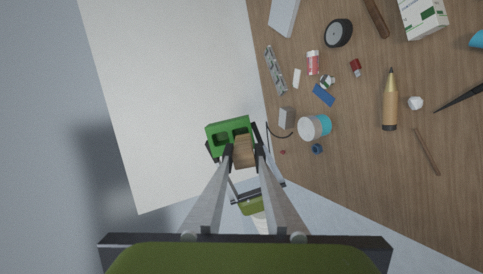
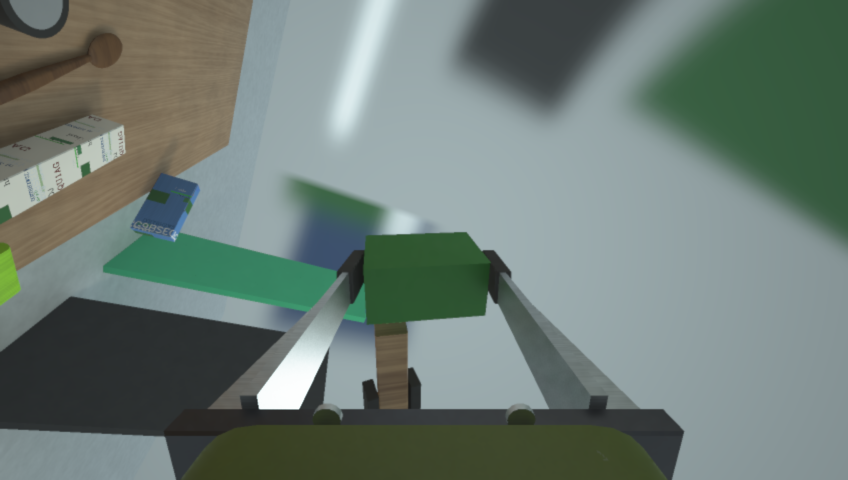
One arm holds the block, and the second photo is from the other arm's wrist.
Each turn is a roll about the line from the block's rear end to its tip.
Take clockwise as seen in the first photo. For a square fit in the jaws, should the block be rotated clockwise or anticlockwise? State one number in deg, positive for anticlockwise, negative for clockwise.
-11.8
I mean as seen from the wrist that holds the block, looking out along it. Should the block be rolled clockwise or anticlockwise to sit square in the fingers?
Clockwise
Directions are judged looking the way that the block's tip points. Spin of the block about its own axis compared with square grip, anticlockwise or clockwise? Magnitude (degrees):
Anticlockwise, 11.8°
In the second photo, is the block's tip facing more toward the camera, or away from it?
Toward
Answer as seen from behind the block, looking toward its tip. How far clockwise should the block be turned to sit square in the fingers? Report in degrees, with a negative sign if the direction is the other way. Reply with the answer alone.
11.8
